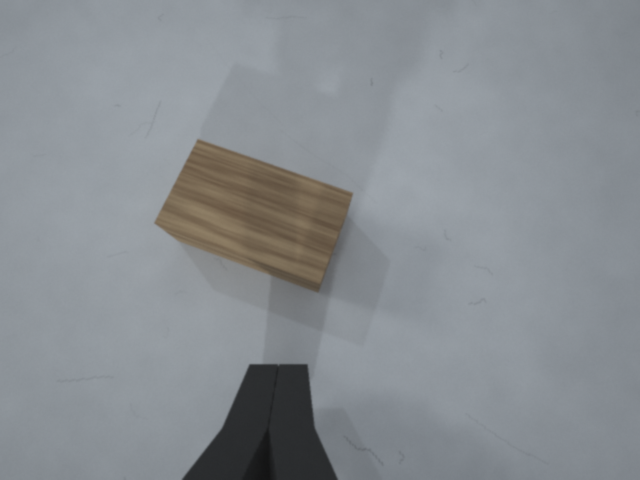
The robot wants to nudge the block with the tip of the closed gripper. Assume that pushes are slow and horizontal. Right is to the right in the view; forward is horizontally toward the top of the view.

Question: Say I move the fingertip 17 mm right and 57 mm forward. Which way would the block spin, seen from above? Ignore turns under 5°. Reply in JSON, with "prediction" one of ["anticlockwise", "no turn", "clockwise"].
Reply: {"prediction": "anticlockwise"}
